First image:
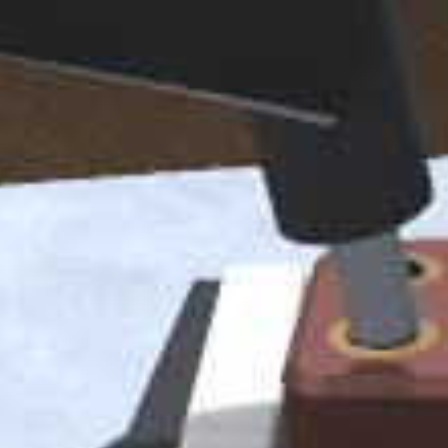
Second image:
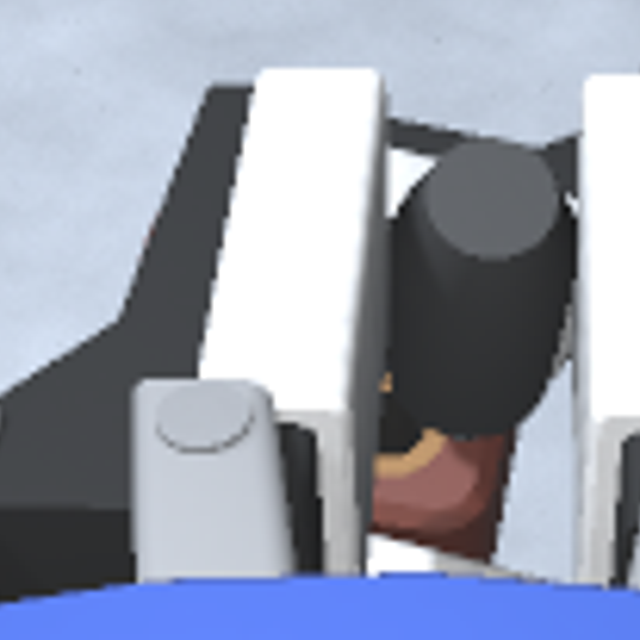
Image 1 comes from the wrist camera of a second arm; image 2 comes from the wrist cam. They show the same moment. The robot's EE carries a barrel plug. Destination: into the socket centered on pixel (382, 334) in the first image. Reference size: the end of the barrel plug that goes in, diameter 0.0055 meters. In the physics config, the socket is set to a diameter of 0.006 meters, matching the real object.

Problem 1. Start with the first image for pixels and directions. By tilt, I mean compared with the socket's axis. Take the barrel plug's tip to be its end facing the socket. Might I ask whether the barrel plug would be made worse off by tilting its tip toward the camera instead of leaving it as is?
No
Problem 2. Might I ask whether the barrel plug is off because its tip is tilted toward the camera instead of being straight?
No
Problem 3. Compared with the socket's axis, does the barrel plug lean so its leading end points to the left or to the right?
Right
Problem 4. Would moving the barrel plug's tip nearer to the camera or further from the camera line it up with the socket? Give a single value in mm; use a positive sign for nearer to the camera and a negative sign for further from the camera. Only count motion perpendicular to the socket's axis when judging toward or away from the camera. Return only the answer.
-5.7
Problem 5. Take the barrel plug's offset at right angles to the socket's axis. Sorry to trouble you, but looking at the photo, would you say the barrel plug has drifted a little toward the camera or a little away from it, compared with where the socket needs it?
toward
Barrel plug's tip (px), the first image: (387, 335)
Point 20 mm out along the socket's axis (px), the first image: (375, 97)
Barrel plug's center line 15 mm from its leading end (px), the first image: (343, 158)
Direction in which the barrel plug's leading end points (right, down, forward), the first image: [0.18, 0.81, 0.55]
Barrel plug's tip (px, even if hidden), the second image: (462, 409)
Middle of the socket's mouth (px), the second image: (388, 424)
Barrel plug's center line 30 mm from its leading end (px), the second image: (484, 254)
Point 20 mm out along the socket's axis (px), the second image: (377, 280)
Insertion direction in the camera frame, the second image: [-0.01, 0.49, 0.87]
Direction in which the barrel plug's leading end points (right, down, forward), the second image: [-0.07, 0.31, 0.95]
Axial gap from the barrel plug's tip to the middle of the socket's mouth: 2.6 mm
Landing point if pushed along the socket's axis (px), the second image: (462, 426)
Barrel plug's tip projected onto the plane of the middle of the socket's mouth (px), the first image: (388, 365)
